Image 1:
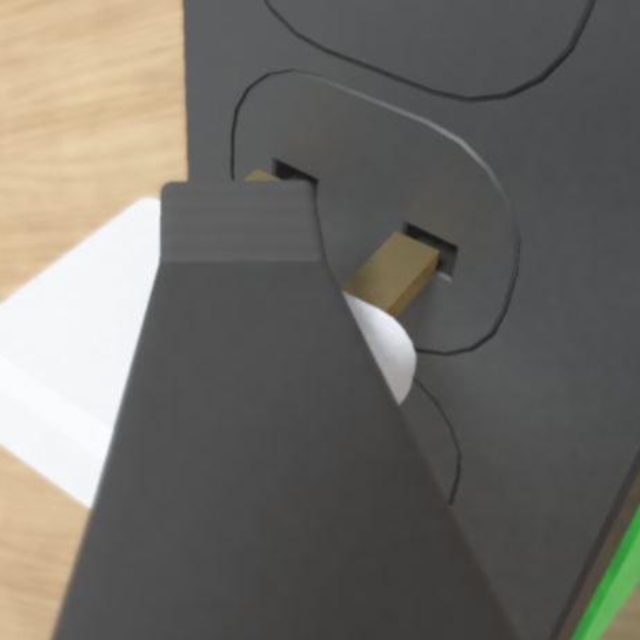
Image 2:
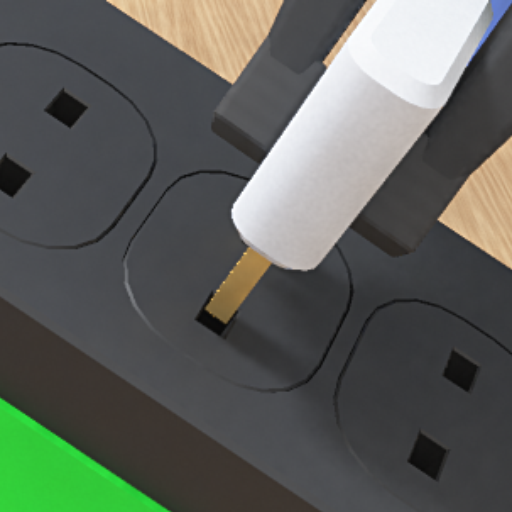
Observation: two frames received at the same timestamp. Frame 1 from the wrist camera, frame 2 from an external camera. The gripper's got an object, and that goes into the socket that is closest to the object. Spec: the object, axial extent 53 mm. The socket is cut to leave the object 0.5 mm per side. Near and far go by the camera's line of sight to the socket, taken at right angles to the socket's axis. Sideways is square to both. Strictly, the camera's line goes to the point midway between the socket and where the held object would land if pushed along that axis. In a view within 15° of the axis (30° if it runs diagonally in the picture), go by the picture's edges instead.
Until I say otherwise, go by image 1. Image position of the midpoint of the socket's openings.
(357, 216)
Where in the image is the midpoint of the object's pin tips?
(343, 217)
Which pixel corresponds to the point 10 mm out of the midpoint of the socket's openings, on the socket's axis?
(312, 251)
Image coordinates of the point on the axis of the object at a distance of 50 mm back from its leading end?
(97, 453)
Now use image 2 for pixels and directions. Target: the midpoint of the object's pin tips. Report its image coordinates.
(243, 274)
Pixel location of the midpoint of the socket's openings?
(242, 275)
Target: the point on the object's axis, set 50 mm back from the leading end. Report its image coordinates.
(421, 32)
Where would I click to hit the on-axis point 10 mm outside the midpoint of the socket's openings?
(270, 236)
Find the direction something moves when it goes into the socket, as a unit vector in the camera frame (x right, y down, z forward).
[-0.34, 0.54, 0.77]
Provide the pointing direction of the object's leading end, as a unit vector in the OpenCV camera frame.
[-0.38, 0.60, 0.71]
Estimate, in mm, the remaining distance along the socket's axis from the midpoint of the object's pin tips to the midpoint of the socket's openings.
1.4 mm
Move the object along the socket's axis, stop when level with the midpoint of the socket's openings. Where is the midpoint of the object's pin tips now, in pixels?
(239, 279)
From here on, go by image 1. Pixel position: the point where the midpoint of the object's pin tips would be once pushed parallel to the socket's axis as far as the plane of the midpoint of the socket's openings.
(350, 212)
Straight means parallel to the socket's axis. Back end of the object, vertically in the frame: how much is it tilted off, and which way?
5°, down
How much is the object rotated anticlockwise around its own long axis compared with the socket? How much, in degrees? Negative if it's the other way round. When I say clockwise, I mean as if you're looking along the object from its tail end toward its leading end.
-2
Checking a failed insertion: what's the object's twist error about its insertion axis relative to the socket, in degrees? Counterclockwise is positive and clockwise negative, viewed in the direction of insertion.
-2°
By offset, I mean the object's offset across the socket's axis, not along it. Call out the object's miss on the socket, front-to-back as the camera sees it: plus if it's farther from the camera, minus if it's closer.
+0.7 mm
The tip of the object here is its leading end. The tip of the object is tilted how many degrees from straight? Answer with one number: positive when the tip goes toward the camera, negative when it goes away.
-3°
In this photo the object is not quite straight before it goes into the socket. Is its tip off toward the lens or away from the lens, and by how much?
Away from the lens, 3°
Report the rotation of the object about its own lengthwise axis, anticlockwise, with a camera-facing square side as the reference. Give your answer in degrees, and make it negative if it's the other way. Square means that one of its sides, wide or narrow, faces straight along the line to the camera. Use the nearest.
29
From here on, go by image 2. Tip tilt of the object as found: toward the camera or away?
As found, the tip is tilted 5° toward the camera.
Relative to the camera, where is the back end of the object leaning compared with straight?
Away from the camera
